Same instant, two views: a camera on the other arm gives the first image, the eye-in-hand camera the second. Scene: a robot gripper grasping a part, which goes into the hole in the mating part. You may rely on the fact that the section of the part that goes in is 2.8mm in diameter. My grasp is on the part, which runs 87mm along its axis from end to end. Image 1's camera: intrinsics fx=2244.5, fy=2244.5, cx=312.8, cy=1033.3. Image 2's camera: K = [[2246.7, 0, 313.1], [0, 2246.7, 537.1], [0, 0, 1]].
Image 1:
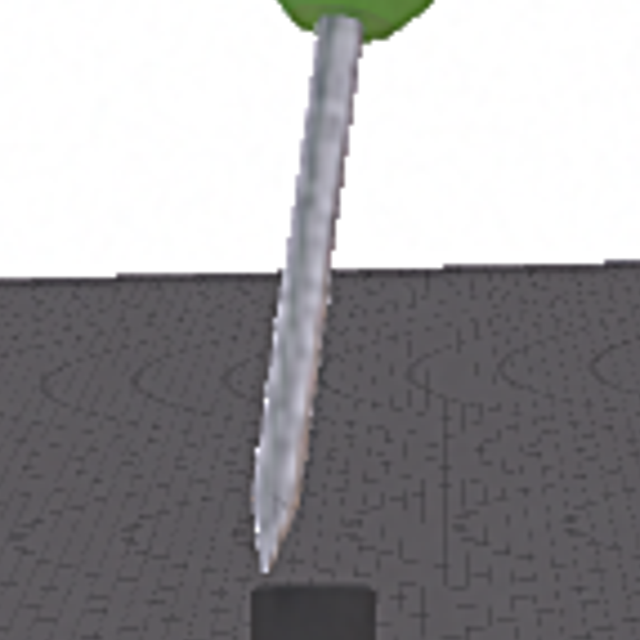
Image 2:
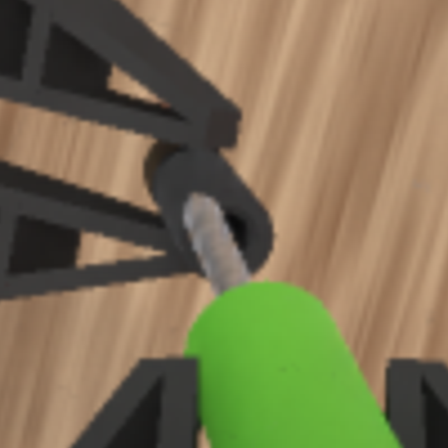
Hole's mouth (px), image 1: (313,585)
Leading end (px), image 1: (265,573)
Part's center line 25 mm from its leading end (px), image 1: (326,136)
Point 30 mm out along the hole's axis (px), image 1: (313,57)
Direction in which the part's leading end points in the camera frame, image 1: [-0.14, 0.98, 0.11]
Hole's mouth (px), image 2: (227,237)
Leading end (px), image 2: (193,196)
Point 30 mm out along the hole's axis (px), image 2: (281,320)
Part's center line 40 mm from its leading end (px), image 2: (280,396)
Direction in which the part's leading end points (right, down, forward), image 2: [-0.18, -0.44, 0.88]
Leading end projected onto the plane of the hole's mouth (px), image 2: (192,194)
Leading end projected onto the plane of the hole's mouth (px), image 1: (265,583)
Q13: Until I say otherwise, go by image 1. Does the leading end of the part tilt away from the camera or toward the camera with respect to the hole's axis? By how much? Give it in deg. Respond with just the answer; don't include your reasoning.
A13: Toward, 3°
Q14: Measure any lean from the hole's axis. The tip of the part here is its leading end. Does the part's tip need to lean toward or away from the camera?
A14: It needs to lean away from the camera.
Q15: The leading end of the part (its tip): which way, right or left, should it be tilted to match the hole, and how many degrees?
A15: Right, 8°
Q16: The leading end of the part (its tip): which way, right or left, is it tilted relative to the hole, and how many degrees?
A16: Left, 8°
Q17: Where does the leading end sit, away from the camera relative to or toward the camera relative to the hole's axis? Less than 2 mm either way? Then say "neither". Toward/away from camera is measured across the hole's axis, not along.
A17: Toward
